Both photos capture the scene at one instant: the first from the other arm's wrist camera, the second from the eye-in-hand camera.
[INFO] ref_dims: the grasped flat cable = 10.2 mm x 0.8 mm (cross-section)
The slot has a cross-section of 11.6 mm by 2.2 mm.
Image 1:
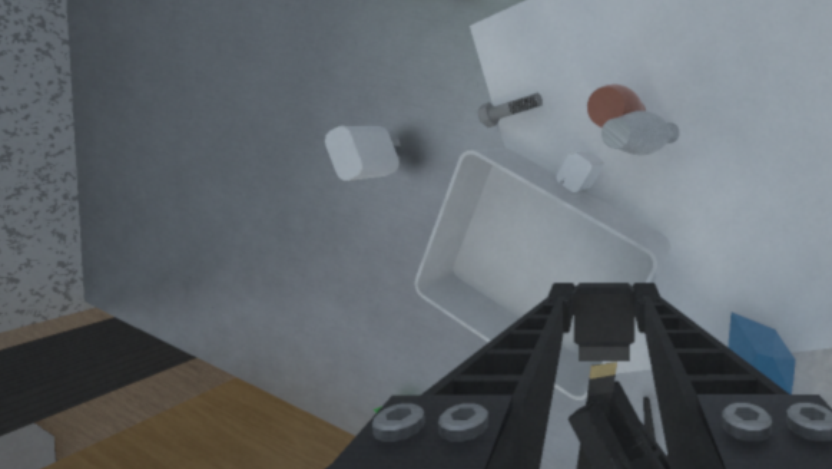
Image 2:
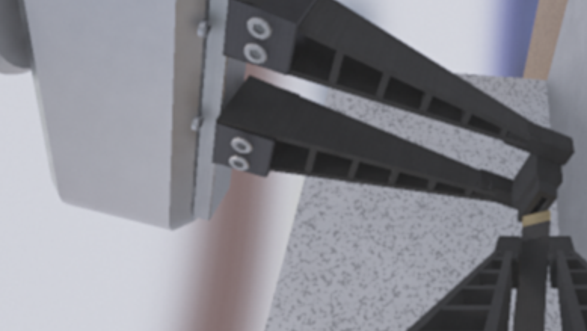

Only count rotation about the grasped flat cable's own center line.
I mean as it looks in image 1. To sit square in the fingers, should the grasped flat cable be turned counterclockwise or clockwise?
Counterclockwise

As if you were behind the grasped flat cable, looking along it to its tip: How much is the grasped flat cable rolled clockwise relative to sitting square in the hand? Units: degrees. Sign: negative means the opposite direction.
-27.2

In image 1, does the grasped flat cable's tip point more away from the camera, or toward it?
Toward
